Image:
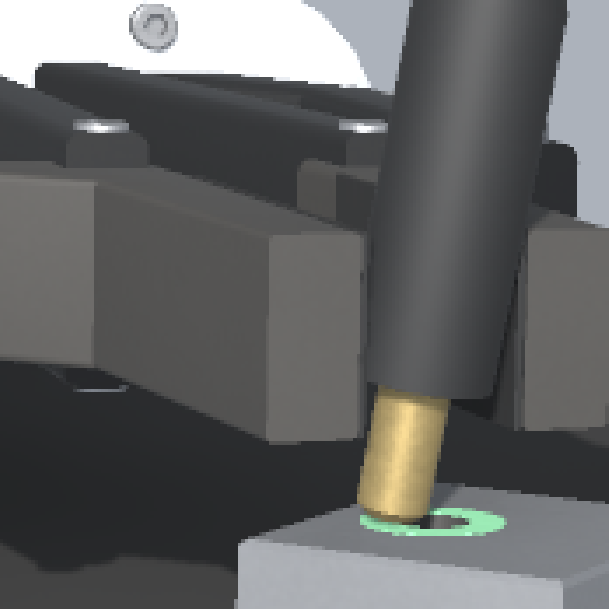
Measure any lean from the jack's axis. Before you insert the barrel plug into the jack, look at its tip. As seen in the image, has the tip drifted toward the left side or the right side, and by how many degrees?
The left side, 9.4 degrees

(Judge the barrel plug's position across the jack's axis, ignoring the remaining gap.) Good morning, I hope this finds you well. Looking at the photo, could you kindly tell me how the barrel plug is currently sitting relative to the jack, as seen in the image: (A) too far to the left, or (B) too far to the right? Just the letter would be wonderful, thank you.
A
